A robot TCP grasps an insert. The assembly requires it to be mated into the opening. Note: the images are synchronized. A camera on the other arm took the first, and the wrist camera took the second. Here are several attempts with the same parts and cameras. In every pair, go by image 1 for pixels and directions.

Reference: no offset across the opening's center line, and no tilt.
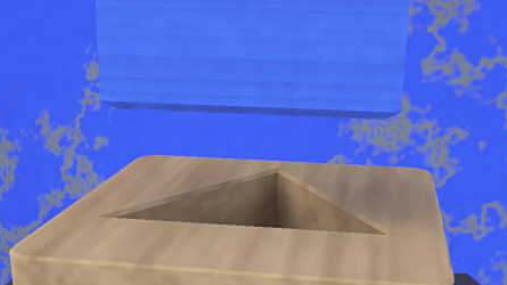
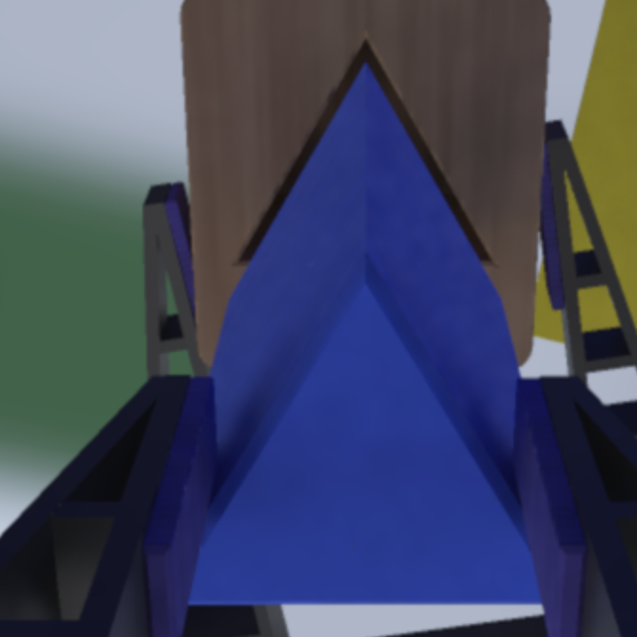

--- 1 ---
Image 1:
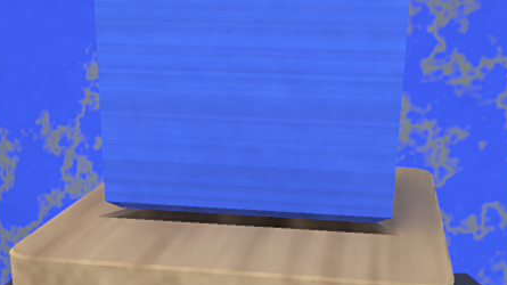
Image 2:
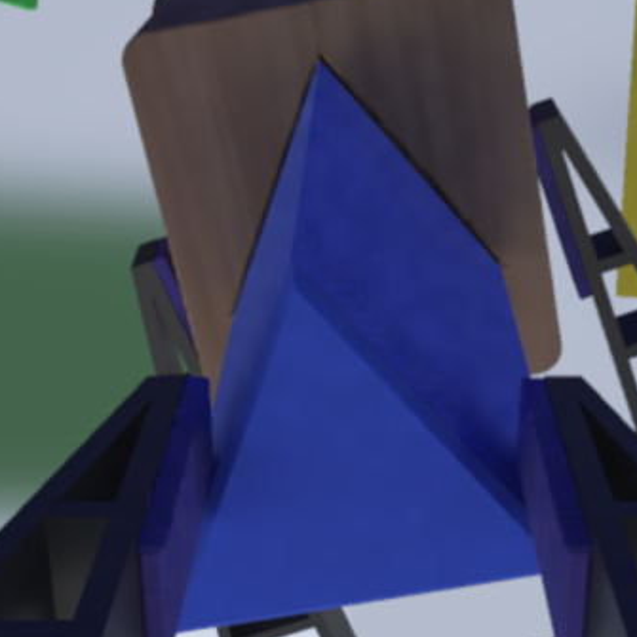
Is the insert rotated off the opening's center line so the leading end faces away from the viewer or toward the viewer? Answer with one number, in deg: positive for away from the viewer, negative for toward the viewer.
0
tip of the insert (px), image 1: [257, 196]
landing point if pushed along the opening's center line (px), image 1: [256, 202]
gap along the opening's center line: 0.11 cm

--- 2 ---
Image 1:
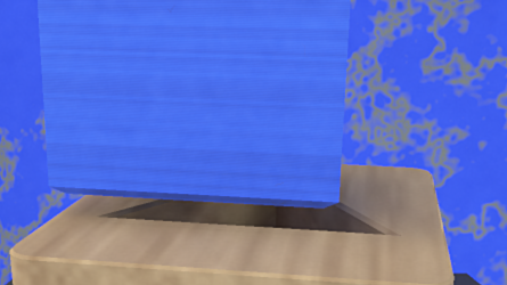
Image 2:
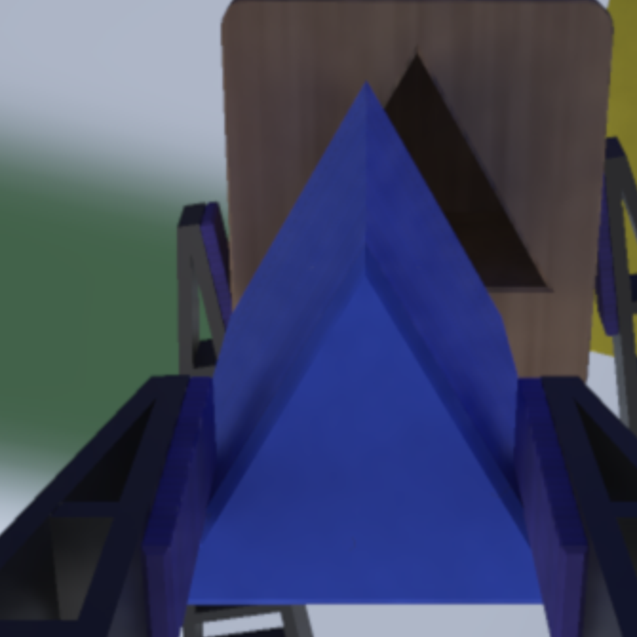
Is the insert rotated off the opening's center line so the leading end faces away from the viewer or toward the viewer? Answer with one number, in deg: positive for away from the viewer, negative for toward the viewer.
-2
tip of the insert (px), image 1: [207, 185]
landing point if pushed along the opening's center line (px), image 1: [207, 205]
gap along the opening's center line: 0.30 cm
